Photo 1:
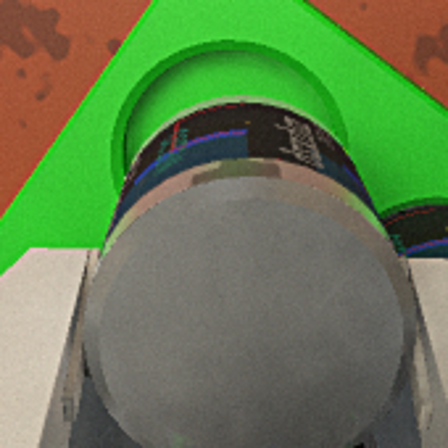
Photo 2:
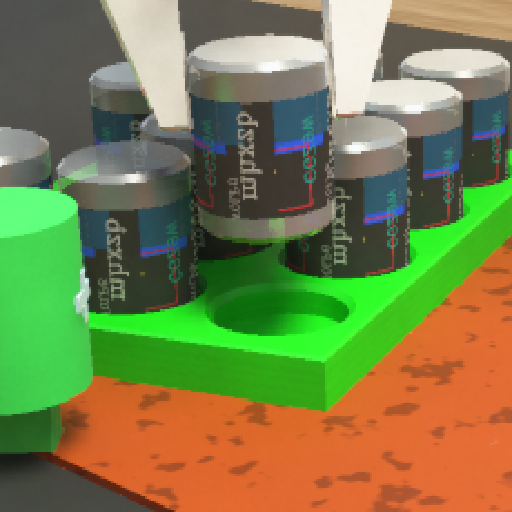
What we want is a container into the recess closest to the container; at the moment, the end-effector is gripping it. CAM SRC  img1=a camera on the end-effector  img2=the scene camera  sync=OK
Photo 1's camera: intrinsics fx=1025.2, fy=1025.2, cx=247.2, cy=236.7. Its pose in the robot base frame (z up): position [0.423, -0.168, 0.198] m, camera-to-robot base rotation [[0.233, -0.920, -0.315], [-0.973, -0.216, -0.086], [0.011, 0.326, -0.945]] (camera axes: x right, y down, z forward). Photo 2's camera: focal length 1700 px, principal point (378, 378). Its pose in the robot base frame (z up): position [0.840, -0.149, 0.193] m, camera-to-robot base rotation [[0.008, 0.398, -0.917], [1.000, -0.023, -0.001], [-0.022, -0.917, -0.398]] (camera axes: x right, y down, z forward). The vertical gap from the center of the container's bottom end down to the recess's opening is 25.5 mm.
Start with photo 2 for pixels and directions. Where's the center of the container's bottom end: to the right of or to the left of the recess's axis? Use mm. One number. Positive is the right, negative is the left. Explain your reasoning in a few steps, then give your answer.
Leading end at (268, 223), recess at (280, 307)
Gap along the axis ≈ 25.5 mm
Pushed straight in, it lands at (272, 306)
Its miss has a component of 8.3 px to the left
Scale that way ≈ 3.42 px/mm
Offset = 8.3 / 3.42 = 2.4 mm
So: -2.4

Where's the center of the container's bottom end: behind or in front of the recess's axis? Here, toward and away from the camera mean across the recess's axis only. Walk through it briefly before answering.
Photo 2: leading end at (268, 223), recess at (280, 307)
Photo 1: leading end at (242, 212), recess at (230, 160)
Let g be the gap along the axis, d the offset away from photo 2's camera, and s the offset to the right in photo 2
s ≈ -2.4 mm
In photo 2 it looks 24.3 mm out along the axis: 0.93 g + 0.36 d = 24.3
In photo 1 it looks 8.3 mm out along the axis: 0.25 g + 0.96 d - 0.14 s = 8.3
Solving: g = 25.5 mm, d = 1.7 mm
So: behind
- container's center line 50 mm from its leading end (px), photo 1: (251, 343)
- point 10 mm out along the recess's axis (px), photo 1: (229, 175)
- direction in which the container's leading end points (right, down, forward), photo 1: [-0.03, -0.32, 0.95]
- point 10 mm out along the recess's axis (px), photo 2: (279, 275)
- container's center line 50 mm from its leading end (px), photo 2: (256, 50)
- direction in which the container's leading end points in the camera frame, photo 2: [0.04, 0.91, 0.40]
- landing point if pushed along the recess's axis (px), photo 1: (241, 170)
